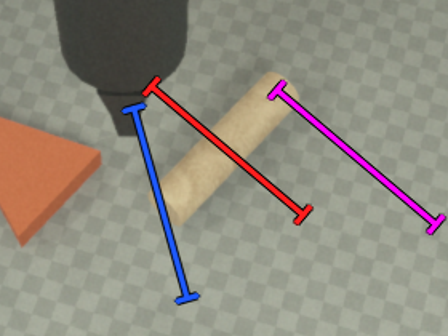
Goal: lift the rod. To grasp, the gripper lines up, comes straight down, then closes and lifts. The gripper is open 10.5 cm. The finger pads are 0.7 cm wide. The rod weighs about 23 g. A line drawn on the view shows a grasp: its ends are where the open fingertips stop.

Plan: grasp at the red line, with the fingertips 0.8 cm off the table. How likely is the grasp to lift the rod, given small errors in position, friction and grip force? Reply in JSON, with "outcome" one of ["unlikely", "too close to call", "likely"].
{"outcome": "likely"}
